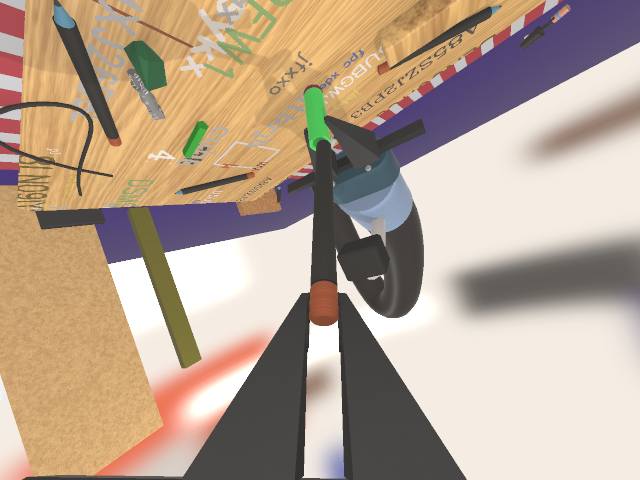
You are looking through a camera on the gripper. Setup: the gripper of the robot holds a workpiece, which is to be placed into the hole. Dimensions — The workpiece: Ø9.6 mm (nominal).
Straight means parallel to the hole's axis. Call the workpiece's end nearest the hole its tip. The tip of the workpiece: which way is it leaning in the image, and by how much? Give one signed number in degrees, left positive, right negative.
-3.9°
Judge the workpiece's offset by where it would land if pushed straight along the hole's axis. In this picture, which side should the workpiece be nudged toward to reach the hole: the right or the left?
It should be nudged toward the left.
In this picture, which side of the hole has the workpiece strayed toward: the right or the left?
It has strayed toward the right.
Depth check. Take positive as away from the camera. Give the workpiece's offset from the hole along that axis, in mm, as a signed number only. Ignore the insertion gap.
-5.0
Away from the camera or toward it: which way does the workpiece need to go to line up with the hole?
away
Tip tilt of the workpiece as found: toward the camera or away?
As found, the tip is tilted 22.6° away from the camera.
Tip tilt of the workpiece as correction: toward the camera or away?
As correction, the tip should be tilted 22.6° toward the camera.
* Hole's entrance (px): [320, 144]
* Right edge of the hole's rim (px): [327, 142]
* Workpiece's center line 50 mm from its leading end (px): [323, 180]
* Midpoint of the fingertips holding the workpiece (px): [323, 296]
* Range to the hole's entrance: 18.2 cm
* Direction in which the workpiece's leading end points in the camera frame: [0.01, -0.75, 0.67]
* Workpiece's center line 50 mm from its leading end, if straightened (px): [332, 203]
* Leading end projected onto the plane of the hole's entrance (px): [323, 138]
